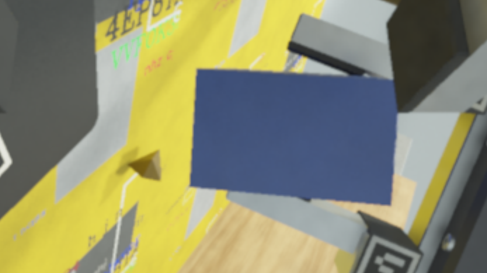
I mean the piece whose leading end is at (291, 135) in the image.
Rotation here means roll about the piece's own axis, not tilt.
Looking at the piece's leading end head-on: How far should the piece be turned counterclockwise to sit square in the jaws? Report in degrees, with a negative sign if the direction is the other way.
-18

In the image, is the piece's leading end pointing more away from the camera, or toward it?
toward
